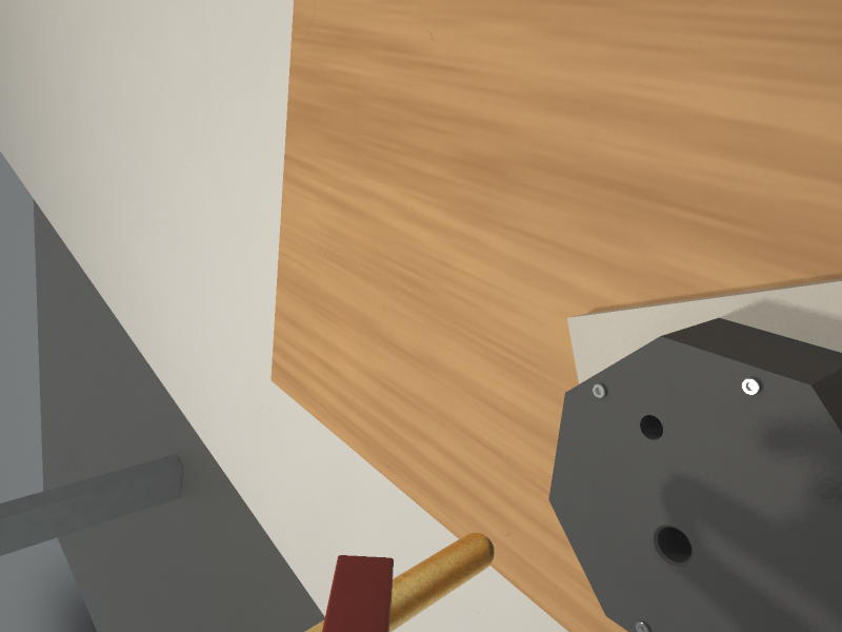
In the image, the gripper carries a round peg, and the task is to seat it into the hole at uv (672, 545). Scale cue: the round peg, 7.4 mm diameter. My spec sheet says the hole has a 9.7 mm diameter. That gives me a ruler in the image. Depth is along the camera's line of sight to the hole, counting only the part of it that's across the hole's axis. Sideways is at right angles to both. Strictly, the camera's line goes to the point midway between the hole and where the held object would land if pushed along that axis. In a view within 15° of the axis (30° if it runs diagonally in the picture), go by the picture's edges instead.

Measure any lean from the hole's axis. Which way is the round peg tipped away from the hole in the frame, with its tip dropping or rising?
rising

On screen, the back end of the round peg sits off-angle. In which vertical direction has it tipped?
Down

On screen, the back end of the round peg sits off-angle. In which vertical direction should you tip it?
Up

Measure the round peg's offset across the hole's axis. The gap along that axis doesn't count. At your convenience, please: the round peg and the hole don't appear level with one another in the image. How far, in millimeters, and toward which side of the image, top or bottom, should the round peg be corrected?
Toward the bottom, 21 mm

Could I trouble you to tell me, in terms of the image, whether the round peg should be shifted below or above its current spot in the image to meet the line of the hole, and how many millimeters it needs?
Below, 21 mm
